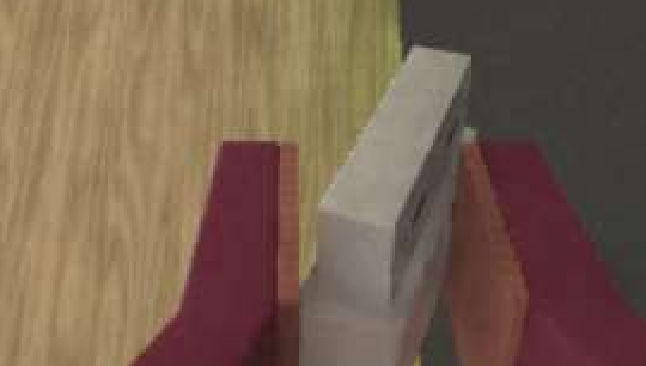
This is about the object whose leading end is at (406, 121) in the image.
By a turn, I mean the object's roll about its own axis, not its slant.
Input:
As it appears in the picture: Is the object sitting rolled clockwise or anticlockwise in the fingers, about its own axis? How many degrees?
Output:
Clockwise, 22°
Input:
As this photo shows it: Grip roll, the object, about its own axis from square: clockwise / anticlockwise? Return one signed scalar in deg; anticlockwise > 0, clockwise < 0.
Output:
-22
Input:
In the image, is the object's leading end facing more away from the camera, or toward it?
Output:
Toward
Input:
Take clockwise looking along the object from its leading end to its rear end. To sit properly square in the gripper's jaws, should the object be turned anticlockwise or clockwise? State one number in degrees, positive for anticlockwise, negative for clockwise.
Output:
22
